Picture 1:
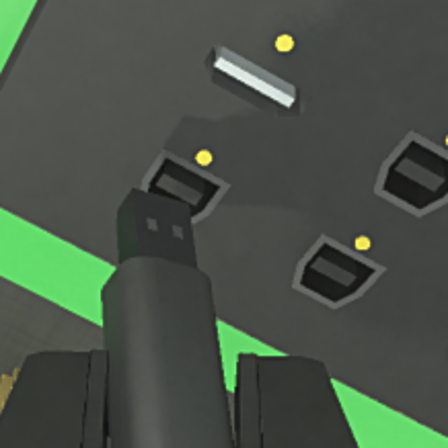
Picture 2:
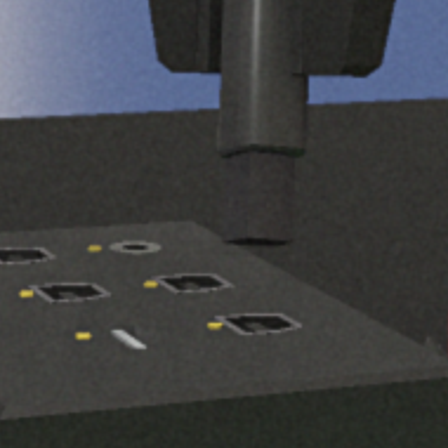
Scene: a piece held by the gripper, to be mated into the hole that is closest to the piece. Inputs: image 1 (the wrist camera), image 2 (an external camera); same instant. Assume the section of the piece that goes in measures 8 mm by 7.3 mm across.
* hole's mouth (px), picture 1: (179, 192)
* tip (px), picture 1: (147, 212)
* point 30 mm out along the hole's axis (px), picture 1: (155, 326)
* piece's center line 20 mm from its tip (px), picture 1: (160, 338)
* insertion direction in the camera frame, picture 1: [0.18, -0.62, 0.77]
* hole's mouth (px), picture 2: (260, 323)
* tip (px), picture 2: (259, 243)
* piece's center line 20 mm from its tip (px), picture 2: (263, 98)
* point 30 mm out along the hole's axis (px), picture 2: (265, 109)
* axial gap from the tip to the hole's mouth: 12 mm
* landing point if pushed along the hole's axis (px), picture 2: (257, 332)
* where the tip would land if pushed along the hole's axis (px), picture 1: (158, 164)
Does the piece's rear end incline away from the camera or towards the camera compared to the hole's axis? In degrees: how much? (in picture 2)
18° away
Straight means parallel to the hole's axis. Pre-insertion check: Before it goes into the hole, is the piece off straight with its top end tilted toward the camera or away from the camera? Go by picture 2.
Its top end is tilted 18° away from the camera.
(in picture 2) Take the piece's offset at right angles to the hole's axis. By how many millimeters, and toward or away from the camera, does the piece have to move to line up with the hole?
5 mm away from the camera.
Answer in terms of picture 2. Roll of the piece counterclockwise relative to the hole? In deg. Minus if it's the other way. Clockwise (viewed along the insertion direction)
2
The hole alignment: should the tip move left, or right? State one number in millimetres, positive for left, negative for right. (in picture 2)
0
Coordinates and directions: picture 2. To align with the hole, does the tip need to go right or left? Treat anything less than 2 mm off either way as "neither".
neither
